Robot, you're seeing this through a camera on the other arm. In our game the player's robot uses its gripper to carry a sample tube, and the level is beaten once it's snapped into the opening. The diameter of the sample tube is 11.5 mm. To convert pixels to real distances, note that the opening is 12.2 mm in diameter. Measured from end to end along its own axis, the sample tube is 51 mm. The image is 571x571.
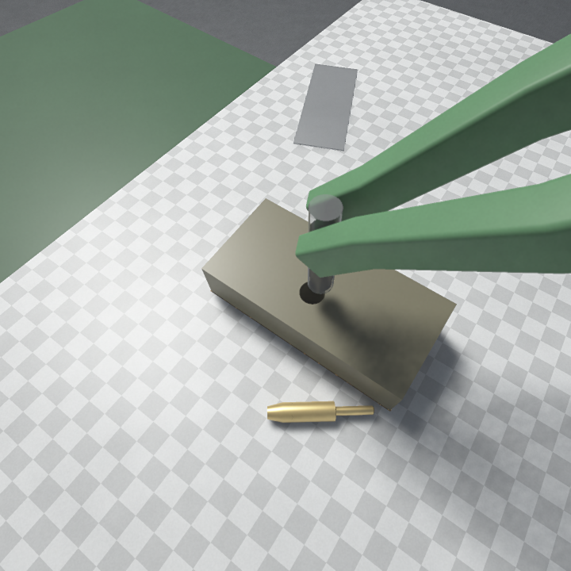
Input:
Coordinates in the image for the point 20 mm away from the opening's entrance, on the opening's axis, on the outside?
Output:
(313, 271)
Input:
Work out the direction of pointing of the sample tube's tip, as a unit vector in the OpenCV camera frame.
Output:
[0.04, 0.49, 0.87]
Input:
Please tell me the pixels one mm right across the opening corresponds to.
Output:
2.1
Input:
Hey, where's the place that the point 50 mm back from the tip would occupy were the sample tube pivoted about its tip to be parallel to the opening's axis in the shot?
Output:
(327, 214)
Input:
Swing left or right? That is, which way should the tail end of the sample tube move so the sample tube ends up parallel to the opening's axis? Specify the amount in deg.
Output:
right, 1.1°
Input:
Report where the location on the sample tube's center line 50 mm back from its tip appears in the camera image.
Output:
(325, 209)
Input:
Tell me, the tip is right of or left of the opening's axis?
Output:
right
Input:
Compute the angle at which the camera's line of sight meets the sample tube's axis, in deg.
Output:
29.9°
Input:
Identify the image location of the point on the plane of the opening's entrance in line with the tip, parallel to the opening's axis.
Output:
(319, 293)
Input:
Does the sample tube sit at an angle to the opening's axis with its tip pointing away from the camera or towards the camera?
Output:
towards
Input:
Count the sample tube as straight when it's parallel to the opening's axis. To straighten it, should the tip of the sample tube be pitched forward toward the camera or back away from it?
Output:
The tip should be pitched back away from the camera.
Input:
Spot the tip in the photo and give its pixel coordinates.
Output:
(320, 283)
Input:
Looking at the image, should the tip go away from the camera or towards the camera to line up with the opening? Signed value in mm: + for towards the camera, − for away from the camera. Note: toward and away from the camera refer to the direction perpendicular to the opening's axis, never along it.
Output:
-0.4
